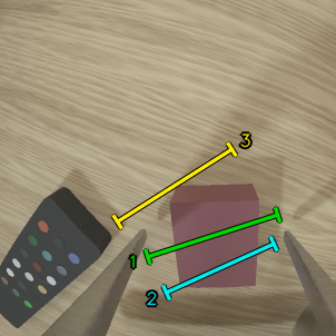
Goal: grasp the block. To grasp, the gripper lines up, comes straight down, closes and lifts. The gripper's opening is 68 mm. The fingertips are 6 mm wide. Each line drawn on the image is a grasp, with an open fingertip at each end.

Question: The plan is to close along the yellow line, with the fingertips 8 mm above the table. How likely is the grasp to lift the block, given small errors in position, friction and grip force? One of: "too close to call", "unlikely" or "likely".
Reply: unlikely
